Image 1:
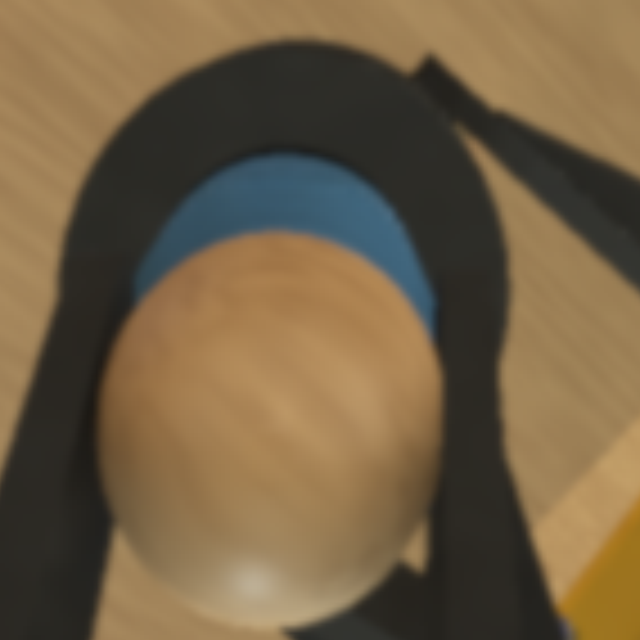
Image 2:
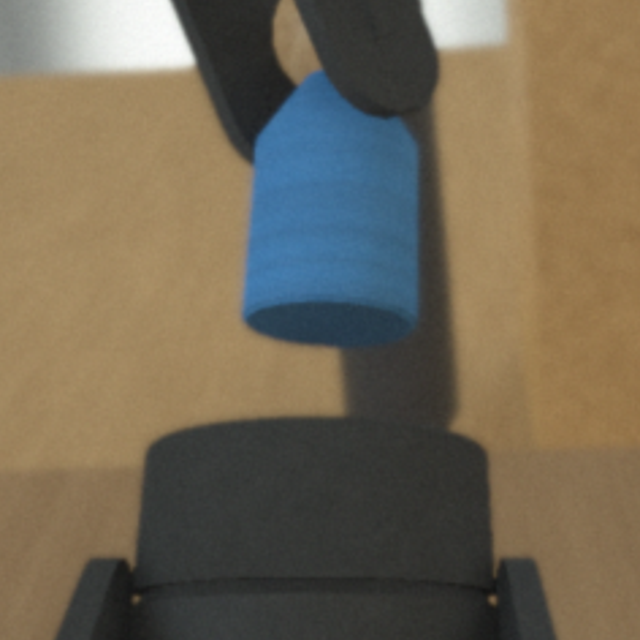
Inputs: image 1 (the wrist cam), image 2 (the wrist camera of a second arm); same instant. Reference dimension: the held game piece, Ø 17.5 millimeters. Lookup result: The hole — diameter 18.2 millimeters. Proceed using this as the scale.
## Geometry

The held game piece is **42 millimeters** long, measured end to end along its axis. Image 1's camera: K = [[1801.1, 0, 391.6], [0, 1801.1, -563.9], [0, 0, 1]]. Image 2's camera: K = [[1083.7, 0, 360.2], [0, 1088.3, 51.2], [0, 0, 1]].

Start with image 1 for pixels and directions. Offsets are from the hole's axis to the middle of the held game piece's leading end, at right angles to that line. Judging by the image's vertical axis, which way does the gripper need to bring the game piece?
Down

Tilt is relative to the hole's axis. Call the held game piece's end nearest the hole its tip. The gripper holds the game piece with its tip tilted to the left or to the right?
The tip is tilted to the left.

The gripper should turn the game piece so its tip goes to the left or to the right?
So the tip goes to the right.

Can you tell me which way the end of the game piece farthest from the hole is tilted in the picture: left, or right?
Right
